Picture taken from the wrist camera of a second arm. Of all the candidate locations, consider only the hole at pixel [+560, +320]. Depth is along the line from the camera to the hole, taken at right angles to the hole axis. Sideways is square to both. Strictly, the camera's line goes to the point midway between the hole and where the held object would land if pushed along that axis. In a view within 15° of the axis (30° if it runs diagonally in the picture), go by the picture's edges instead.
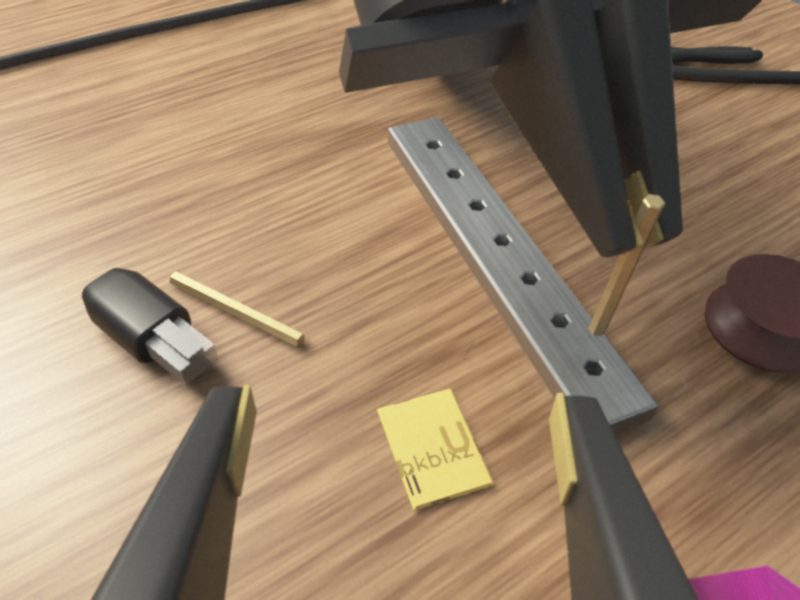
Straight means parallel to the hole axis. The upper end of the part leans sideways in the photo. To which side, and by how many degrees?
Right, 2°

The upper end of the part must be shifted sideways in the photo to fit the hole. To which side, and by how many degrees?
Left, 2°

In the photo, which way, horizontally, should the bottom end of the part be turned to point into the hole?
Right

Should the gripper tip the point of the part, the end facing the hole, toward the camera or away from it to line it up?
Toward the camera

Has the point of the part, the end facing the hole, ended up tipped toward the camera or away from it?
Away from it

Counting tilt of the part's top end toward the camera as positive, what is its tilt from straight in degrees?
3°

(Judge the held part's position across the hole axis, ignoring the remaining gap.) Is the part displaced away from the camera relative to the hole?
No

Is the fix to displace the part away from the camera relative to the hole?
Yes

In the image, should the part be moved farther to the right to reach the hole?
No

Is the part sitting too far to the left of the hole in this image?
No
